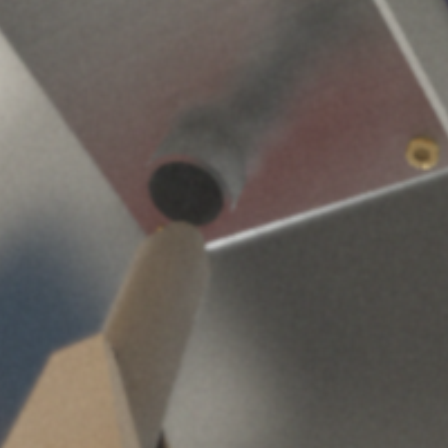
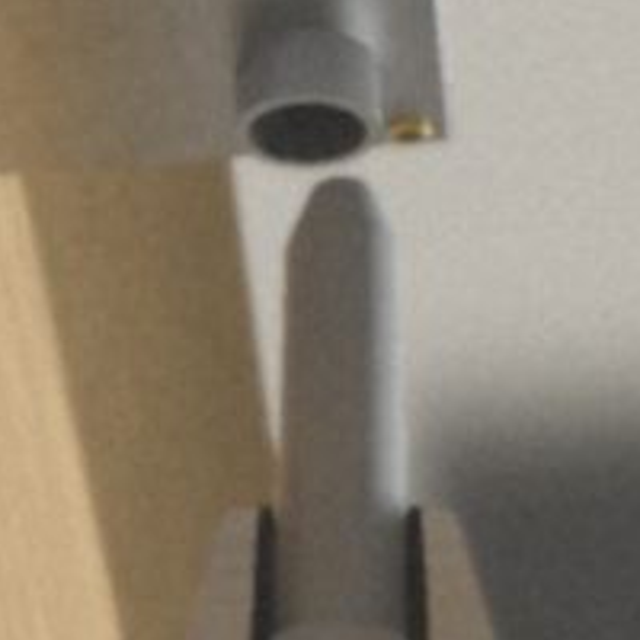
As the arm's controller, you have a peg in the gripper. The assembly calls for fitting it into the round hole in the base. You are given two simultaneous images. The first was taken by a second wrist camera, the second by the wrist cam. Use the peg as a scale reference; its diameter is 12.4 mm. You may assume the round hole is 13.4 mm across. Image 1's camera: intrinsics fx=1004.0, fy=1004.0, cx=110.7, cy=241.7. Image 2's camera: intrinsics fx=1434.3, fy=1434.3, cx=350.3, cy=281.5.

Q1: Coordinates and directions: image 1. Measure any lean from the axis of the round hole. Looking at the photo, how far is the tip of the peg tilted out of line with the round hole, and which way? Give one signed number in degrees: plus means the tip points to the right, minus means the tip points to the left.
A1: -4°
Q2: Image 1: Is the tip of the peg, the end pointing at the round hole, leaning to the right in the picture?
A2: No
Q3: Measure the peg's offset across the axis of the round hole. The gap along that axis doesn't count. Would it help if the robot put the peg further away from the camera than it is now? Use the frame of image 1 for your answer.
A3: No
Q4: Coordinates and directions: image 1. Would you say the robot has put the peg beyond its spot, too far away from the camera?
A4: Yes
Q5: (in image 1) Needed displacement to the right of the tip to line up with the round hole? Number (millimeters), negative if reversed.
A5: -3.1
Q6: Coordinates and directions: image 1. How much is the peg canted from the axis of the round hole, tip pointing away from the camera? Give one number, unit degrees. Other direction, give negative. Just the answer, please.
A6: +7
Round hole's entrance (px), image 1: (185, 194)
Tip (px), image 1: (182, 240)
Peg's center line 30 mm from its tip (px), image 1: (137, 357)
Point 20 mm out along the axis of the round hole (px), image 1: (144, 269)
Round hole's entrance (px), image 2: (307, 133)
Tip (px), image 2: (342, 194)
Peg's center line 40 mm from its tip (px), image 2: (340, 540)
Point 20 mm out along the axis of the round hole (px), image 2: (310, 298)
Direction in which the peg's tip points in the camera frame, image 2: [0.00, -0.84, 0.54]
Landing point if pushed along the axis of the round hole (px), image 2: (340, 131)
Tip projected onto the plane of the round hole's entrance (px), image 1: (197, 211)
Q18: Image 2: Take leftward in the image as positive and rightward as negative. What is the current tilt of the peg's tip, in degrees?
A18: -2°
